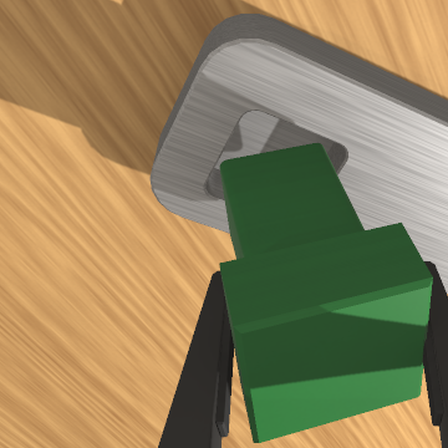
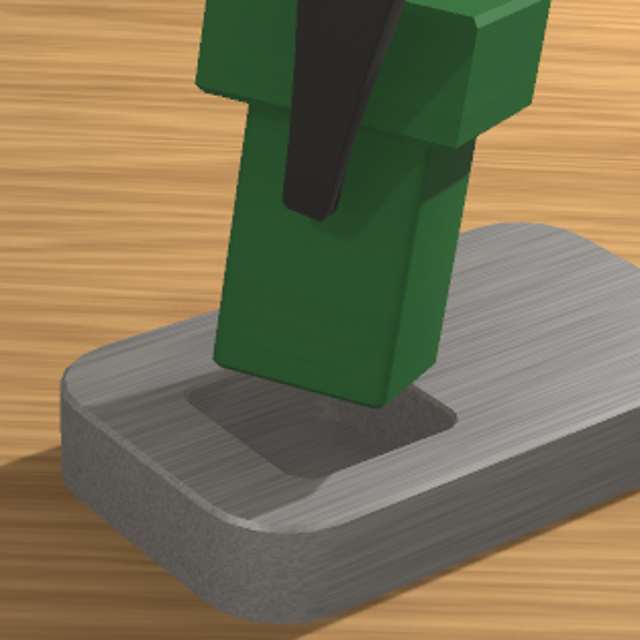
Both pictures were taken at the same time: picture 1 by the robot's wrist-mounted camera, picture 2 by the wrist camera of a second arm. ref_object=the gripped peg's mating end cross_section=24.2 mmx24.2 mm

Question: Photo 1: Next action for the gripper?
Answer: Tilt the gripped peg's back end 12 deg left, pivoting on its tip. Roll it 30 deg clockwise, as seen from its back end. Then push it straight in.
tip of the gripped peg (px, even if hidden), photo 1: (275, 190)
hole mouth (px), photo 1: (275, 172)
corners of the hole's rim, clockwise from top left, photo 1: (247, 107), (351, 150), (299, 229), (201, 193)
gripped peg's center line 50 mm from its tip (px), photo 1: (336, 359)
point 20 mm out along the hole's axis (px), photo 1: (277, 225)
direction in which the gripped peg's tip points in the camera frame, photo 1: [-0.29, -0.57, 0.77]
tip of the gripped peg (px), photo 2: (325, 364)
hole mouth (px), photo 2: (320, 406)
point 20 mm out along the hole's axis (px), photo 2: (327, 273)
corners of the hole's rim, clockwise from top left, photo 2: (176, 391), (337, 337), (464, 420), (302, 482)
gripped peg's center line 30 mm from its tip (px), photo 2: (361, 146)
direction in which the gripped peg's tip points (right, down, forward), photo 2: [-0.17, 0.91, 0.38]
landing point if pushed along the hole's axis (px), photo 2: (323, 407)
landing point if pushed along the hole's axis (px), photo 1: (274, 174)
